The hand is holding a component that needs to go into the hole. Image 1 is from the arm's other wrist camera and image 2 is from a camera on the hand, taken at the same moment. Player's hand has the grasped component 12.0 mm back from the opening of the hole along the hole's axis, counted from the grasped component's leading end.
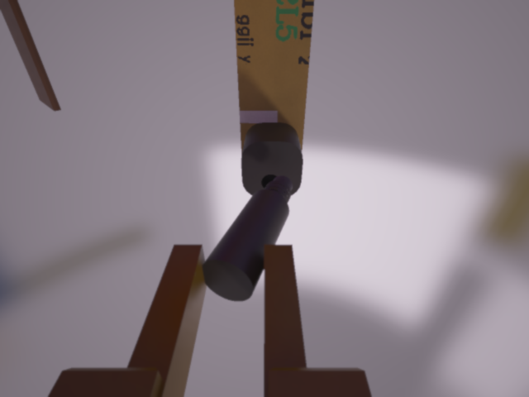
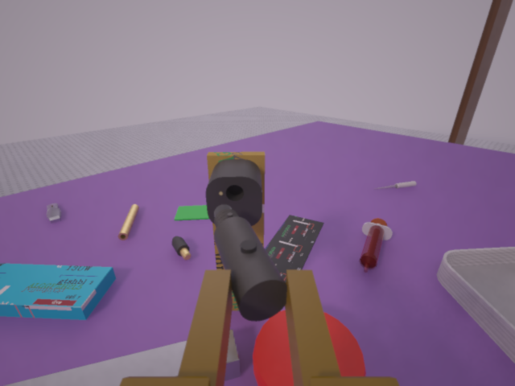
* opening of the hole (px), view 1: (270, 182)
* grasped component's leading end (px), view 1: (282, 184)
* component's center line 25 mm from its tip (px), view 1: (267, 211)
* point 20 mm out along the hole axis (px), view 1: (270, 202)
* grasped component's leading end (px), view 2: (223, 212)
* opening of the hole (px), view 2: (234, 193)
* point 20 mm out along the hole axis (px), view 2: (232, 209)
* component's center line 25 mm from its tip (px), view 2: (234, 236)
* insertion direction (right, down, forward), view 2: [-0.02, -0.44, 0.90]
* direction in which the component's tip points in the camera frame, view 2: [-0.33, -0.41, 0.85]
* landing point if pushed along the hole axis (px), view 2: (224, 202)
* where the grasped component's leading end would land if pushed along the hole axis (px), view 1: (282, 173)
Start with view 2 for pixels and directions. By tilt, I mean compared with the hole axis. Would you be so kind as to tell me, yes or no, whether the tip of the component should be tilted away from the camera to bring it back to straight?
No
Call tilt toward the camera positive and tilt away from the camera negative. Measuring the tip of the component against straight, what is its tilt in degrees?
-4°
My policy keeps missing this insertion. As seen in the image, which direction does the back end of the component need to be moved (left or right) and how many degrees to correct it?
Left, 18 degrees
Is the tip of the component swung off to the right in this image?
No.
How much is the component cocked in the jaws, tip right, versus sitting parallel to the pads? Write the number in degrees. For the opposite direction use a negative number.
-19
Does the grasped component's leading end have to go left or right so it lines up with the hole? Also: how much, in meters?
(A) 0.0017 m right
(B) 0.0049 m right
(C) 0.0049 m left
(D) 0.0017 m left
B
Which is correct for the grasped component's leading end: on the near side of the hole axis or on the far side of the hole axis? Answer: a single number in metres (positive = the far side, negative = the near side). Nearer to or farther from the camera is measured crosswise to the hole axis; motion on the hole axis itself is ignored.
0.0072
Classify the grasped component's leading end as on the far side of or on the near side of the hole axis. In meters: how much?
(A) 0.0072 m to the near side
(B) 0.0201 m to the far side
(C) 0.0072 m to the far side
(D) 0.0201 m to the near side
C
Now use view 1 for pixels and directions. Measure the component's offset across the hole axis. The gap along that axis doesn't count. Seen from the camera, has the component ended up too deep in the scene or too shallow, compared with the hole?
Too shallow
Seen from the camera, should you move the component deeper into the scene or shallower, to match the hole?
Deeper
